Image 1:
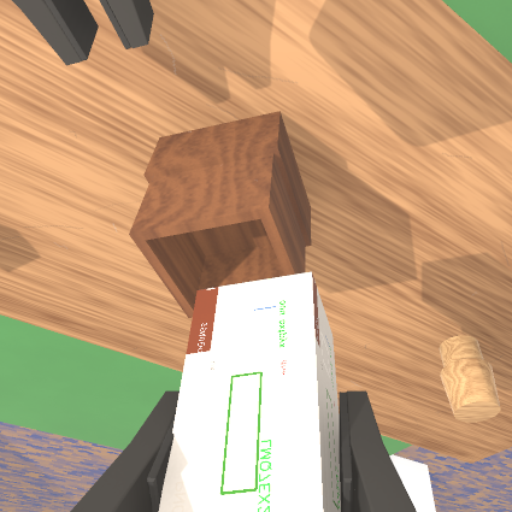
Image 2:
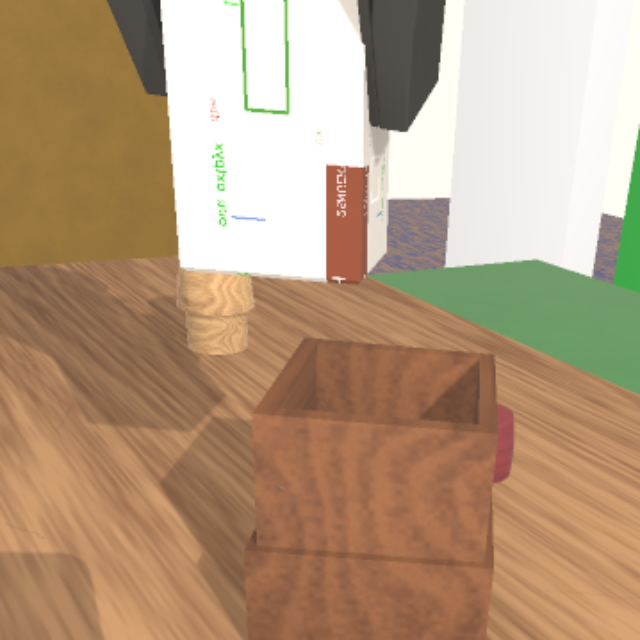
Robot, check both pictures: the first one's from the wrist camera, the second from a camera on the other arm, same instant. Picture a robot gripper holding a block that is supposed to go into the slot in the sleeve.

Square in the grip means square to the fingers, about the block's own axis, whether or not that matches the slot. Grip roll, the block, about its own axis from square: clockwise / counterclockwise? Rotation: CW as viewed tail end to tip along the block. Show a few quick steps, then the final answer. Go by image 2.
Across its tip, its midline runs from (216, 256) to (370, 269)
Square in the fingers, that would run from (222, 254) to (367, 271)
So it's rolled about 10° counterclockwise
Final answer: counterclockwise

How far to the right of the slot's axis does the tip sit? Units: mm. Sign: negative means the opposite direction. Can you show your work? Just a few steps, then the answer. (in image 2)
Tip at (293, 262), slot at (389, 380)
Gap along the axis ≈ 24.4 mm
Pushed straight in, it lands at (294, 380)
Its miss has a component of 94.7 px left
Scale that way ≈ 4.84 px/mm
Offset = 94.7 / 4.84 = 19.6 mm
Final answer: -19.6

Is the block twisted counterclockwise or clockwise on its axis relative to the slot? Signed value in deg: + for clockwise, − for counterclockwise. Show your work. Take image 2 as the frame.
Across its tip, its midline runs from (216, 256) to (370, 269)
Matched to the slot, that would run from (215, 256) to (371, 268)
So it's rolled about 2° clockwise
Final answer: 2
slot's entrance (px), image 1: (223, 269)
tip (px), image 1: (269, 311)
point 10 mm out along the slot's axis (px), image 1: (219, 292)
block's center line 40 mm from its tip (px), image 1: (264, 458)
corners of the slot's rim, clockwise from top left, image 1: (145, 240), (260, 218), (293, 295), (193, 311)
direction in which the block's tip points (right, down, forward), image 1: [-0.04, -0.70, 0.71]
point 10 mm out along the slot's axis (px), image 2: (391, 335)
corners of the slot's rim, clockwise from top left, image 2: (316, 343), (479, 358), (478, 424), (277, 407)
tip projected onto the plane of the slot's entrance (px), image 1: (273, 250)

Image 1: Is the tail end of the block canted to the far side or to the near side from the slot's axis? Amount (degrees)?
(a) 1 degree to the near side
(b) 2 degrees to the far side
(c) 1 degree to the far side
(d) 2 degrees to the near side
b

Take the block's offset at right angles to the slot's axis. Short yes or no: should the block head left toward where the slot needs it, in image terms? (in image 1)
Yes

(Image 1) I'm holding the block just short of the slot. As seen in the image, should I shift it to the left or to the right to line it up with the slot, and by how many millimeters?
To the left, 15.7 mm
